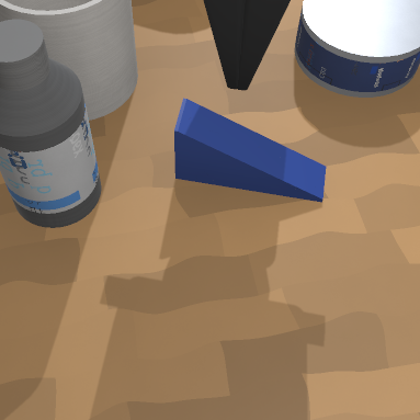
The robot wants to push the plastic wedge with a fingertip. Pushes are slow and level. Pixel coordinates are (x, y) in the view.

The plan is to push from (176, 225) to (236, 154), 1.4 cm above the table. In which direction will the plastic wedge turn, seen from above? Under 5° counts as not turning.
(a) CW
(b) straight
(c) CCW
b
